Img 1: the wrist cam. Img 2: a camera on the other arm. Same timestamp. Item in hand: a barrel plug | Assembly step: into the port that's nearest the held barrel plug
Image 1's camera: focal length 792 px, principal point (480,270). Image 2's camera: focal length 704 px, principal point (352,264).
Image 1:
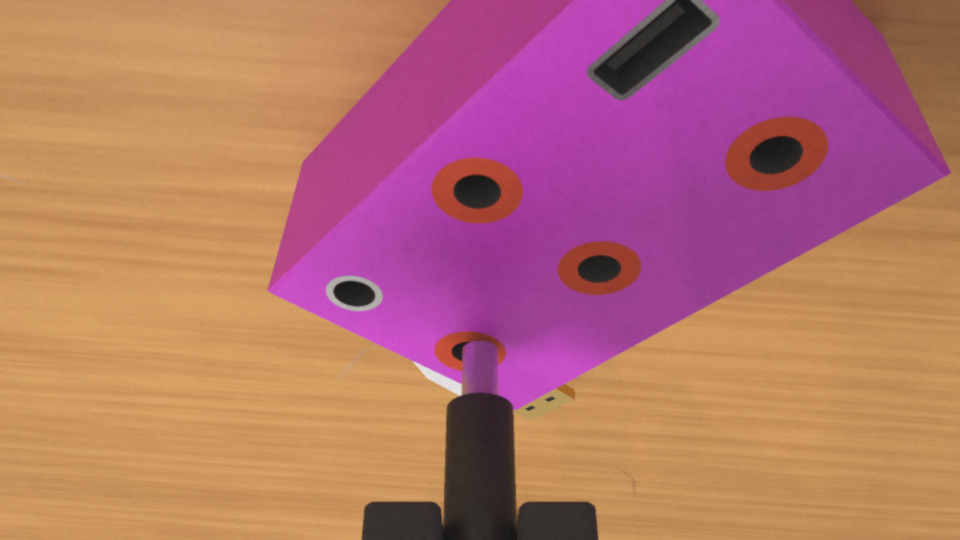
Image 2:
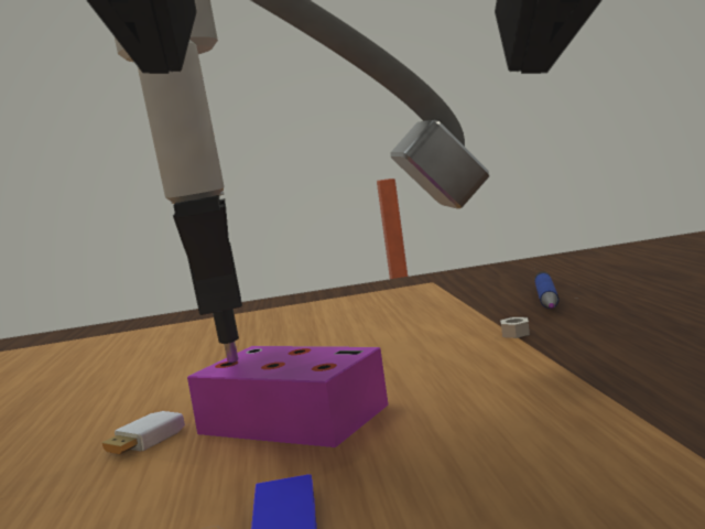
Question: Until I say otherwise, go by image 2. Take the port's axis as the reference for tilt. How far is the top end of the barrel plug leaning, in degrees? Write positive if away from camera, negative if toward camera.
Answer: -2.4°
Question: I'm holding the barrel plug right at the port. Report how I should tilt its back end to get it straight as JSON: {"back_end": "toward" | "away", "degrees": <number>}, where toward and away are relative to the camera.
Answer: {"back_end": "away", "degrees": 2.4}
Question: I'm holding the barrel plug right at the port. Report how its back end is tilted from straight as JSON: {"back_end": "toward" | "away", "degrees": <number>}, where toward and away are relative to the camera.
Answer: {"back_end": "toward", "degrees": 2.4}
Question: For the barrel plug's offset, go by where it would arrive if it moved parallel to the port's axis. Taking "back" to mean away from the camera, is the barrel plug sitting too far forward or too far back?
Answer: too far forward
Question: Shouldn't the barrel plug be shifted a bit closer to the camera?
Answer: No
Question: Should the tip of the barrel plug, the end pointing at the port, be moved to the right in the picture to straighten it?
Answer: No
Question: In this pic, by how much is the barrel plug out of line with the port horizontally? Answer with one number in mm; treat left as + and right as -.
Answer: -3.4 mm
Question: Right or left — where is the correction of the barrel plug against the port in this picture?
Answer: Left
